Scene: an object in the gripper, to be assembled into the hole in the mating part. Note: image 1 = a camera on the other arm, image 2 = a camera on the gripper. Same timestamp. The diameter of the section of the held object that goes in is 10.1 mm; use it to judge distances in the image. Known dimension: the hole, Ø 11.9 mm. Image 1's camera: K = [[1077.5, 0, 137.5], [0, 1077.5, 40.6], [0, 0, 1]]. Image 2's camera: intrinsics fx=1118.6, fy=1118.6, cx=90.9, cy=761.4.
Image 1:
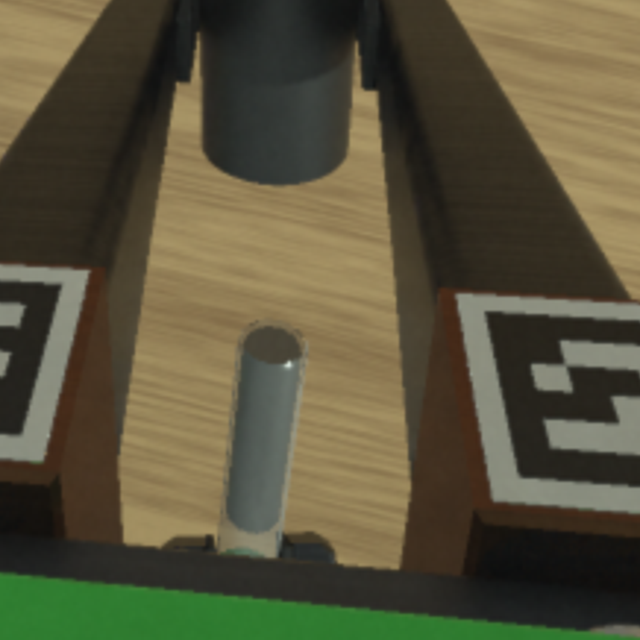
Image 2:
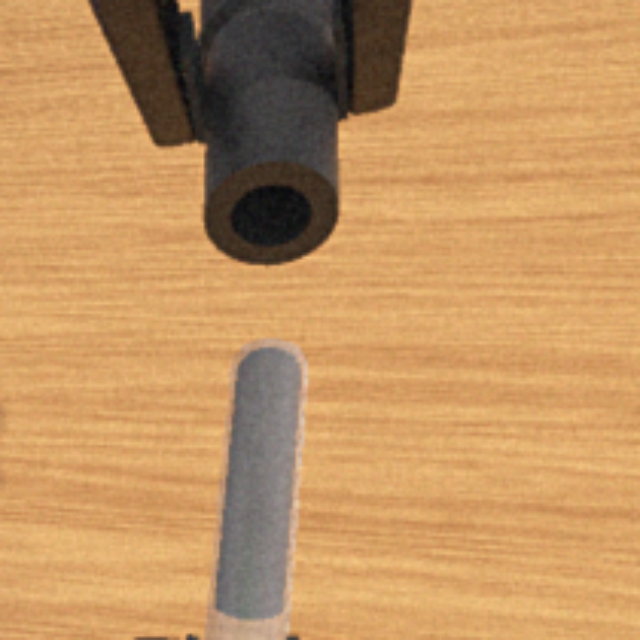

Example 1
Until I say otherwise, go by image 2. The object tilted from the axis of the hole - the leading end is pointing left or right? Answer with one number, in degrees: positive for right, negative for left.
4

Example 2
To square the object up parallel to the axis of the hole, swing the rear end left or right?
Right

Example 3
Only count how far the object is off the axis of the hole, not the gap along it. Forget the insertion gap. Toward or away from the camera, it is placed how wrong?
Too much toward the camera

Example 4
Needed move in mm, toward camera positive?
-6.2 mm
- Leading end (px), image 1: (273, 341)
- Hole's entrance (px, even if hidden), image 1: (274, 142)
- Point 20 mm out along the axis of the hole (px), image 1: (270, 258)
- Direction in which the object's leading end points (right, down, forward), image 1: [0.03, -0.88, -0.47]
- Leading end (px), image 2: (270, 361)
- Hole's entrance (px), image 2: (270, 216)
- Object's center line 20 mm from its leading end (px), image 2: (258, 493)
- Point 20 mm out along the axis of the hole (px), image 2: (270, 330)
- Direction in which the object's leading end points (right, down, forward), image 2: [0.12, -0.95, 0.30]
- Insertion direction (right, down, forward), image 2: [0.05, -0.95, 0.31]
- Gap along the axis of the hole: 30.0 mm
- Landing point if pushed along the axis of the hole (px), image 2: (271, 182)
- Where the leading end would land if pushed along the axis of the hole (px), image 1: (278, 168)
